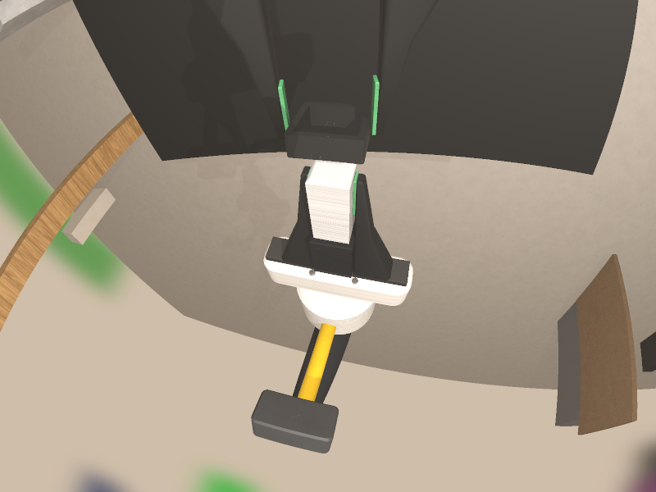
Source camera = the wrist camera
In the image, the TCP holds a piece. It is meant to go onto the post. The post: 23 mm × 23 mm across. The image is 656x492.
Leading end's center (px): [332, 140]
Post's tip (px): [332, 167]
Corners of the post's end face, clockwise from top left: [319, 153], [353, 158], [346, 183], [309, 178]
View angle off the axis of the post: 46°
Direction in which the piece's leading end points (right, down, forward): [0.03, 0.63, 0.78]
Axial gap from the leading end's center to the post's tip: 15.8 mm
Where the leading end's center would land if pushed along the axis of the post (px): [333, 164]
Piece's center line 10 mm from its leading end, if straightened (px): [331, 124]
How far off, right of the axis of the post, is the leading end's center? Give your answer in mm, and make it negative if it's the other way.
0.6
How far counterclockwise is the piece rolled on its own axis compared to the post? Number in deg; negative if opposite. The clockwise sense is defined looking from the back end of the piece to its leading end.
2
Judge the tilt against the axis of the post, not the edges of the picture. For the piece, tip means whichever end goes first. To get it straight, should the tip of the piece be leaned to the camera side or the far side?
Lean it 8° to the far side.
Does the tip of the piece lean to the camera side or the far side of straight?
It leans to the camera side, by 8°.
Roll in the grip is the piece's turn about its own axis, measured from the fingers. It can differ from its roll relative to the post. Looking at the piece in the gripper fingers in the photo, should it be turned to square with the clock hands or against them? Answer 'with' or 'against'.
against
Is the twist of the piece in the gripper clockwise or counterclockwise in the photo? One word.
clockwise
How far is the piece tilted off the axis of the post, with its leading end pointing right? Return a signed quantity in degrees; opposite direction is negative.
-1
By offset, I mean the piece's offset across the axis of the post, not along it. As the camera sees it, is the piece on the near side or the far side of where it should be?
the far side
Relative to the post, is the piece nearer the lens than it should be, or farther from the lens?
Farther
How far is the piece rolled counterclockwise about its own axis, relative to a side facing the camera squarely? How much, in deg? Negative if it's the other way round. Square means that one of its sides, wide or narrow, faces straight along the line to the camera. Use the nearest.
-12
